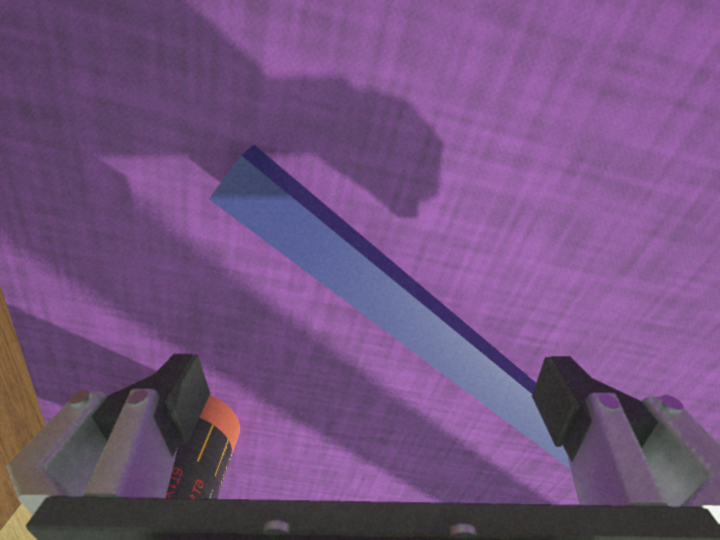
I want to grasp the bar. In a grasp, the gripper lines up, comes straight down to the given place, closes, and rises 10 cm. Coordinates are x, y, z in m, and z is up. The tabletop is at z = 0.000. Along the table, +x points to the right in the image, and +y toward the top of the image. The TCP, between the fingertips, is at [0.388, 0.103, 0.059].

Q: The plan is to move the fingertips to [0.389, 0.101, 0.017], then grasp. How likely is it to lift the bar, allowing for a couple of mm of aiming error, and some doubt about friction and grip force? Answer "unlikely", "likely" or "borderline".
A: borderline
